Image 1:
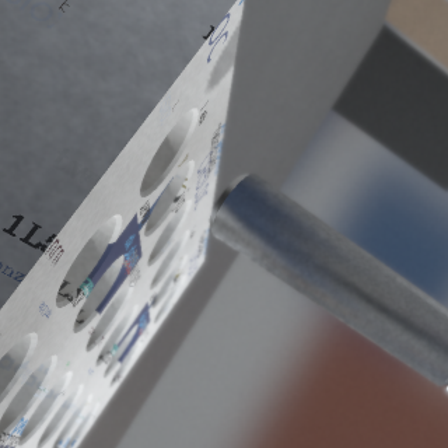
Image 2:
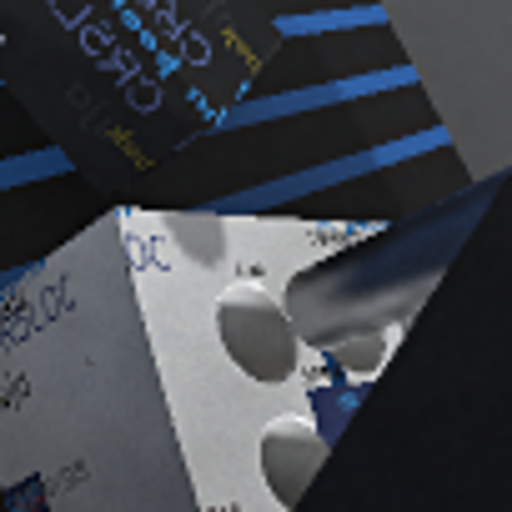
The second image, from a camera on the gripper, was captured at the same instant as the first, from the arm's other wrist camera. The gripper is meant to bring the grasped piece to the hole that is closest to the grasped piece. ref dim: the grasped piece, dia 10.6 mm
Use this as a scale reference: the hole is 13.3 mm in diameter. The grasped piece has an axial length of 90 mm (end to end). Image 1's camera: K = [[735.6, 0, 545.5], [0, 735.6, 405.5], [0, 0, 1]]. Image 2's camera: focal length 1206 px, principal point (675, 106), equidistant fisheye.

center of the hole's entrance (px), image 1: (169, 153)
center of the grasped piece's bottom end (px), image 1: (228, 200)
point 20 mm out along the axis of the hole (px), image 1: (302, 237)
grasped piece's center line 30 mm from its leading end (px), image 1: (406, 322)
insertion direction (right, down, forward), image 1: [-0.79, -0.50, -0.35]
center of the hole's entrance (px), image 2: (258, 331)
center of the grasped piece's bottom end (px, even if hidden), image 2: (312, 312)
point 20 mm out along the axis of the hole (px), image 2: (367, 271)
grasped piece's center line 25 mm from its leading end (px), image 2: (450, 248)
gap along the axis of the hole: 9.0 mm
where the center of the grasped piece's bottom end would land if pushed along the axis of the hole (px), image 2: (265, 338)
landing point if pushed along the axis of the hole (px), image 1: (166, 160)

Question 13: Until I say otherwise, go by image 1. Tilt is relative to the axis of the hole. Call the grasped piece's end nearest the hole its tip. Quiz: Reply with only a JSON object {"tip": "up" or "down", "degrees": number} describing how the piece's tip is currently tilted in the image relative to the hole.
{"tip": "up", "degrees": 2}

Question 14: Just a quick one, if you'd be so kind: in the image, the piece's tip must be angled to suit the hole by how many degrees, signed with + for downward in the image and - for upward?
+2°

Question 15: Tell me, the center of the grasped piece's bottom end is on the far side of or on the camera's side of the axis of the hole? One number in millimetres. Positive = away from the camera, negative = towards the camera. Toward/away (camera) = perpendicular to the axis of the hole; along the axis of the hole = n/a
0.5

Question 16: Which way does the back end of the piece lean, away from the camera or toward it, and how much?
Toward the camera, 8 degrees.

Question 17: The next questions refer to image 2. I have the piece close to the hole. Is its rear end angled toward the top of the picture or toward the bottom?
Bottom

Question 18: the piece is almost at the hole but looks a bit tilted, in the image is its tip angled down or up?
its tip is angled up.
